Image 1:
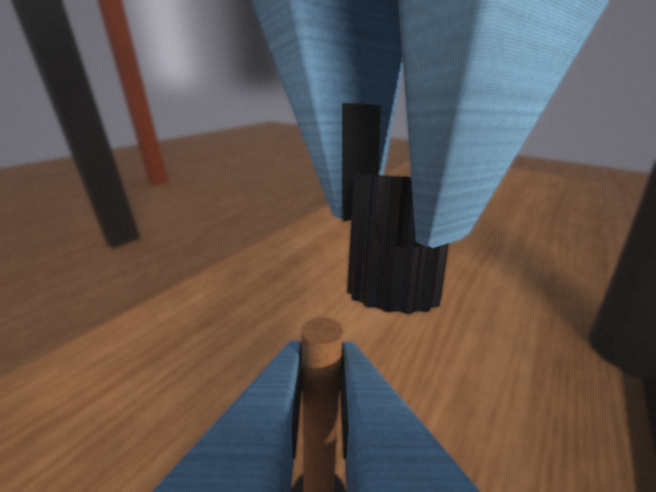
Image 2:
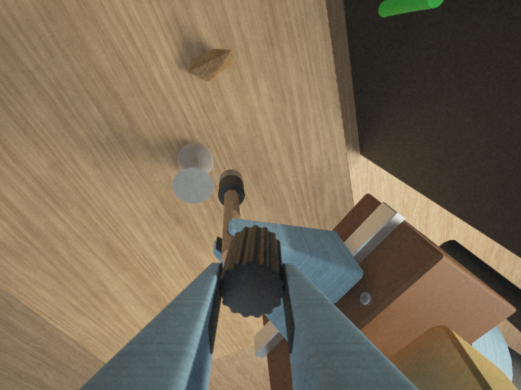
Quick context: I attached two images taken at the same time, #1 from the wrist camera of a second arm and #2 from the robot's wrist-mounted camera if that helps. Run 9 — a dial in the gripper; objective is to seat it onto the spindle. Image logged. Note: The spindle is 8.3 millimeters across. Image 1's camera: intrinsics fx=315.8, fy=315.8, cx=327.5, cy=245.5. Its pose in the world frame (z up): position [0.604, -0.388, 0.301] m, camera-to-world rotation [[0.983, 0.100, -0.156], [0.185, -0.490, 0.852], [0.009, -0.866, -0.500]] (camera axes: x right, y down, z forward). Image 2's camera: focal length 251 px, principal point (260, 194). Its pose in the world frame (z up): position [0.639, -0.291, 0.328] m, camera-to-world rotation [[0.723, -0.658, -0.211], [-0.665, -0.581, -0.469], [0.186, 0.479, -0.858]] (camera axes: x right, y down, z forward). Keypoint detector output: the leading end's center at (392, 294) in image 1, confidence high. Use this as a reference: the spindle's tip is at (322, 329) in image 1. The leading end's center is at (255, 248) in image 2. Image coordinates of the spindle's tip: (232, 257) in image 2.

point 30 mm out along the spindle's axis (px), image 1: (325, 180)
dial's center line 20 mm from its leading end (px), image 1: (403, 185)
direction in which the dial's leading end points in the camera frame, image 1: [-0.04, 0.97, 0.22]
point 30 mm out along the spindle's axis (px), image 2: (233, 326)
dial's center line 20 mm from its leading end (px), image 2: (251, 286)
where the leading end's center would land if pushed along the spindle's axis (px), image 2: (253, 233)
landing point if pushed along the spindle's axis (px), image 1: (387, 332)
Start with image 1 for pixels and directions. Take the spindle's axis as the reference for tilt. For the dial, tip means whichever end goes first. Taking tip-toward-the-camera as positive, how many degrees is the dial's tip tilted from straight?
11 degrees
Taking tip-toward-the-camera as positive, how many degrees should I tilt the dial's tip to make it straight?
-11 degrees
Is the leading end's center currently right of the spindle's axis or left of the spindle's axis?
right
